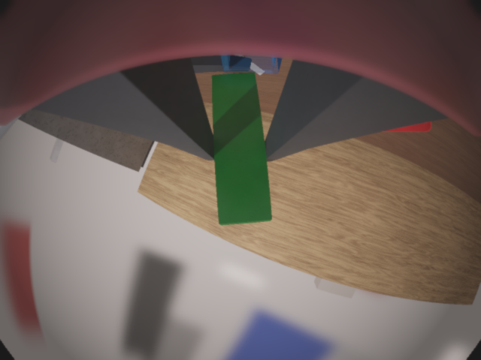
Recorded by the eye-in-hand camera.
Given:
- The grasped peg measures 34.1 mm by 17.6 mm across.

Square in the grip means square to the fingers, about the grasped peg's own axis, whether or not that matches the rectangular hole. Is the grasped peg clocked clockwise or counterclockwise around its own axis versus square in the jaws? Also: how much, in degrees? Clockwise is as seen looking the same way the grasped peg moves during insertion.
0°
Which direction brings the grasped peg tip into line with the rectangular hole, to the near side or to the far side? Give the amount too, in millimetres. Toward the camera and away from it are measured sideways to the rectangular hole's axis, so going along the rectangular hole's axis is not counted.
near side, 17.2 mm
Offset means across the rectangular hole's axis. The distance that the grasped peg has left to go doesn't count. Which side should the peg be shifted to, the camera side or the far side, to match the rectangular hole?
The camera side, 17.2 mm.
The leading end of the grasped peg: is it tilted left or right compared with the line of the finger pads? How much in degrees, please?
left, 6°
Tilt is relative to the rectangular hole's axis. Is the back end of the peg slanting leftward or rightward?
It slants rightward.
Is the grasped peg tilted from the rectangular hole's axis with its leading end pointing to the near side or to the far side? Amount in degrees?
0°
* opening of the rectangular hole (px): [251, 61]
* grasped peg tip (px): [233, 78]
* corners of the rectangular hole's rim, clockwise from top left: [227, 53], [276, 54], [273, 70], [229, 69]
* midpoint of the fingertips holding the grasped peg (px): [239, 153]
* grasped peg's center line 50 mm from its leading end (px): [237, 132]
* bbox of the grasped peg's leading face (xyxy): [213, 72, 253, 85]
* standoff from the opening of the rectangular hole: 5.0 mm
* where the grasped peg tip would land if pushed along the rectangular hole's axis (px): [233, 74]
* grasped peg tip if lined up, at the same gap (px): [251, 65]
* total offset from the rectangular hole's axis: 22.3 mm
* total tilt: 6°
